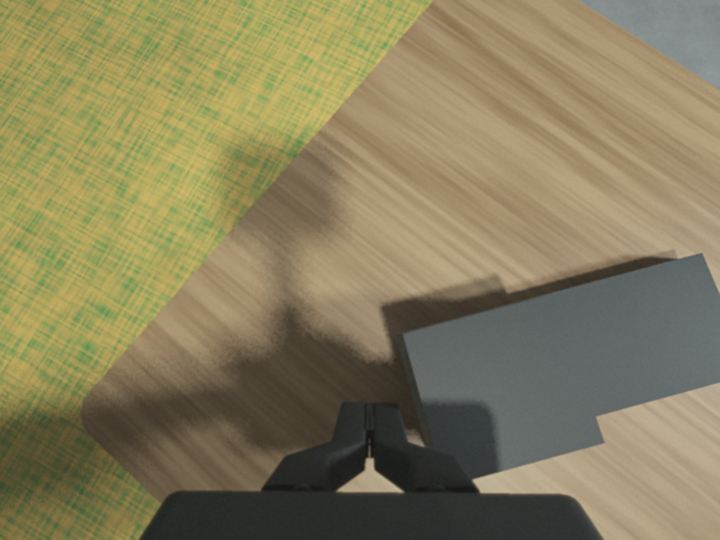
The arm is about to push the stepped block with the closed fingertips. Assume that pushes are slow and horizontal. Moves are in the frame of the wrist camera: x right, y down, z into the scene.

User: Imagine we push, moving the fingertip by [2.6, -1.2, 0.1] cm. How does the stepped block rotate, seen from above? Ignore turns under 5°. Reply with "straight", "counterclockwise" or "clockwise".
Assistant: straight

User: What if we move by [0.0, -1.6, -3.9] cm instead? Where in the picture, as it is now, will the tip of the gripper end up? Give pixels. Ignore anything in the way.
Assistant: [372, 412]

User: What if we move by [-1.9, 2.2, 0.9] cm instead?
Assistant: [323, 462]

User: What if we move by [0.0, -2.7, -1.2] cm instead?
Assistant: [369, 352]
